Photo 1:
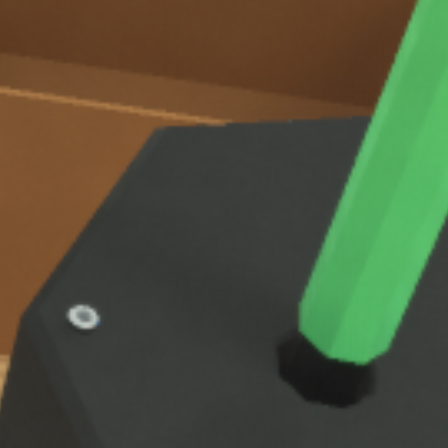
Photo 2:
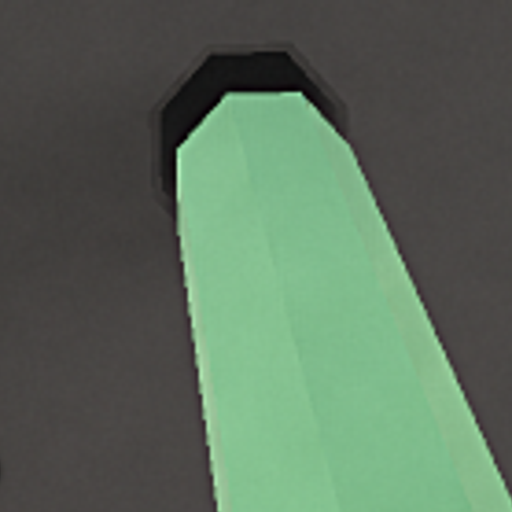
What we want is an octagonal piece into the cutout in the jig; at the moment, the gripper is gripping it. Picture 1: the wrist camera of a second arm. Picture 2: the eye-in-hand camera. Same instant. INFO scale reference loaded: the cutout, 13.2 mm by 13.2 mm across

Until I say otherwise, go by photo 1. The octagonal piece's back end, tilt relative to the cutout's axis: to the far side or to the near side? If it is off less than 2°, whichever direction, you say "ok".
ok
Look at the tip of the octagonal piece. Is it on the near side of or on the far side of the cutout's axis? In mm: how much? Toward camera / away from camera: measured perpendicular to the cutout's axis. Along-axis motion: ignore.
near side, 0.2 mm
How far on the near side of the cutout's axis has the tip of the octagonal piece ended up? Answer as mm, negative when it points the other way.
0.2
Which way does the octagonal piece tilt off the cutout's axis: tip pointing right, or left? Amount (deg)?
0°
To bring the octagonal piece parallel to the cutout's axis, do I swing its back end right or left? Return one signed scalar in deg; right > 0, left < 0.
0
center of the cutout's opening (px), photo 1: [325, 366]
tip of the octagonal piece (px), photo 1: [343, 327]
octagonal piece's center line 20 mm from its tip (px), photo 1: [387, 222]
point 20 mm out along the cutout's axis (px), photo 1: [367, 265]
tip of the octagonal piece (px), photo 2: [263, 187]
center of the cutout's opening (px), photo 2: [249, 152]
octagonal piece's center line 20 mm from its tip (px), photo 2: [291, 286]
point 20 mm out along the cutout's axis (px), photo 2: [273, 240]
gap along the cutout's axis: 8.2 mm
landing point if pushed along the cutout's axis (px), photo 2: [253, 153]
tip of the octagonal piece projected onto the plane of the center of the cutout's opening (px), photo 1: [327, 367]
